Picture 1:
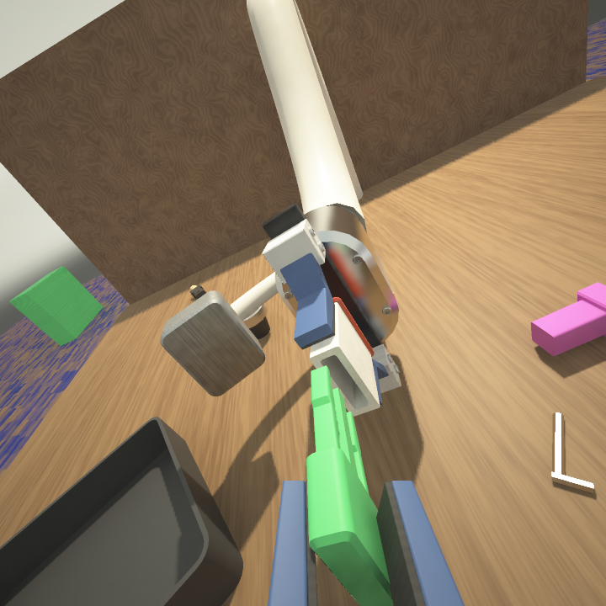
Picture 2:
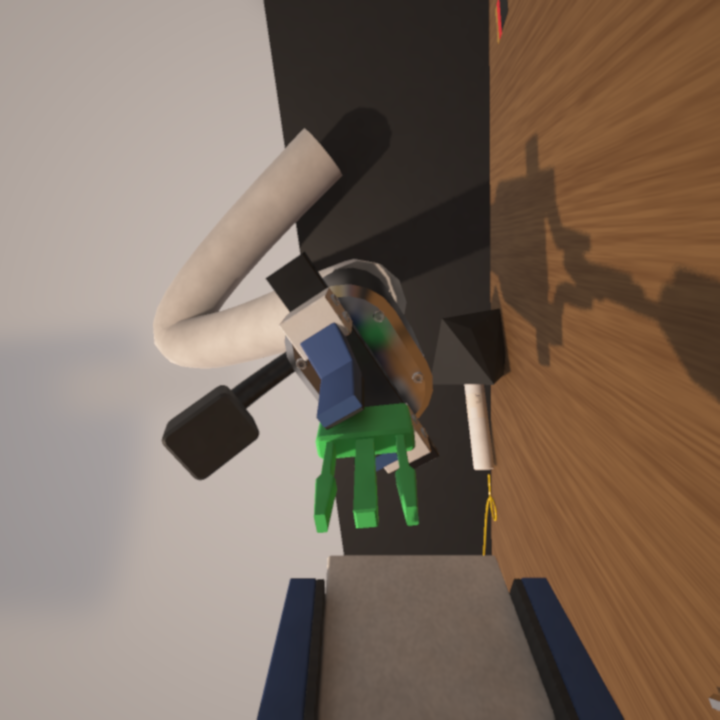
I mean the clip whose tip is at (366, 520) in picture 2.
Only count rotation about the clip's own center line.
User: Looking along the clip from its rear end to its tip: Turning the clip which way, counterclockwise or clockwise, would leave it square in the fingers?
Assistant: Clockwise
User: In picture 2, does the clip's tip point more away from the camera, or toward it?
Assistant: Toward
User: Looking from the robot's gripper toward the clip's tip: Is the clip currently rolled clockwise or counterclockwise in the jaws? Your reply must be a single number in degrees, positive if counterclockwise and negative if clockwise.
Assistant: 26
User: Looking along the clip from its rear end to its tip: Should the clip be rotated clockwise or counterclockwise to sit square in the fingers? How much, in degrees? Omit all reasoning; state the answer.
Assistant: Clockwise, 26°
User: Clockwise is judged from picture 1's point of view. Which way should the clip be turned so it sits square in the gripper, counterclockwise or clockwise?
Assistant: Clockwise
